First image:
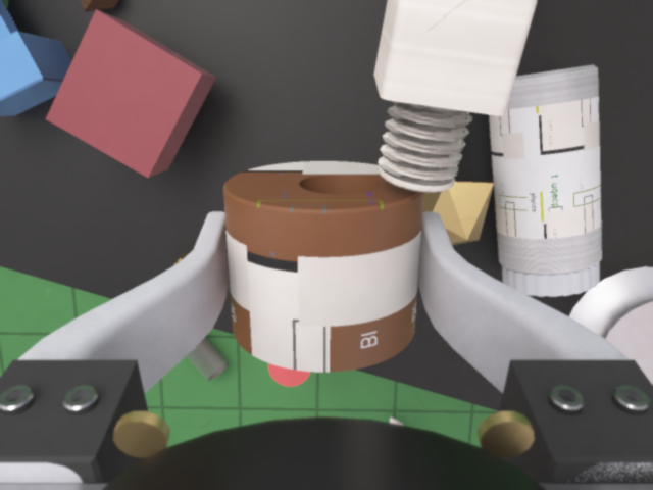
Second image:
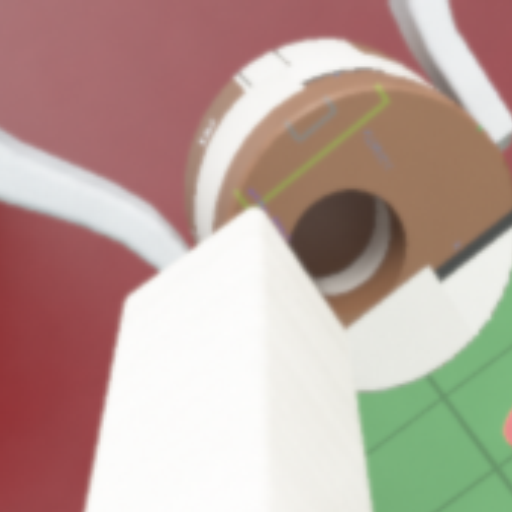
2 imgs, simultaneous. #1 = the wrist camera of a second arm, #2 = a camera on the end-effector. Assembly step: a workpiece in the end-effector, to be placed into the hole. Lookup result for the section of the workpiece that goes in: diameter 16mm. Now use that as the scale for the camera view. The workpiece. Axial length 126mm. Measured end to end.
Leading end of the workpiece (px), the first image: (415, 177)
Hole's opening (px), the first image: (339, 183)
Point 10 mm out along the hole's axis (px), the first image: (340, 136)
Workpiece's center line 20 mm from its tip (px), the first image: (438, 75)
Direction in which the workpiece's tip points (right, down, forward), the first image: [-0.13, 0.87, 0.48]
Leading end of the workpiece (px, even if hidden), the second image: (237, 287)
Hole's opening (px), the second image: (346, 252)
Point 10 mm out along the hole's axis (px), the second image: (364, 273)
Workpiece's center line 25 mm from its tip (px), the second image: (236, 342)
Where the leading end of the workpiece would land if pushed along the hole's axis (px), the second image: (233, 280)
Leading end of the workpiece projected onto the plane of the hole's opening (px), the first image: (414, 192)
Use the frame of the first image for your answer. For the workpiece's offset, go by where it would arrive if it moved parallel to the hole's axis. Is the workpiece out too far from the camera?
No
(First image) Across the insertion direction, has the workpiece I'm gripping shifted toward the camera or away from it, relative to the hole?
It has shifted toward the camera.
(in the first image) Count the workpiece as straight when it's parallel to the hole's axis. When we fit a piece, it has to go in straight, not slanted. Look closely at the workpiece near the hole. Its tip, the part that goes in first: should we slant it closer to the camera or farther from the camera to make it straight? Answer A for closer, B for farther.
A
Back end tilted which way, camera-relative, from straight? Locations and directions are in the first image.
Toward the camera.
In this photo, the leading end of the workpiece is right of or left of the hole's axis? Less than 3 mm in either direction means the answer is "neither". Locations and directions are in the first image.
Right
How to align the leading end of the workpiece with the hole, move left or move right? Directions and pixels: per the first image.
Left
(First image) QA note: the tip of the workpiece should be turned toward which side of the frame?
Right
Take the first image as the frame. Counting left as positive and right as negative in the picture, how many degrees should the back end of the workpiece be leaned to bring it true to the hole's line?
8°
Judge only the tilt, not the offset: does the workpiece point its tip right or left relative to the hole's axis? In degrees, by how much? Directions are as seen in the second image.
11° right
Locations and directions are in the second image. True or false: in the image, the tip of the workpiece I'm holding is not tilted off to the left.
True
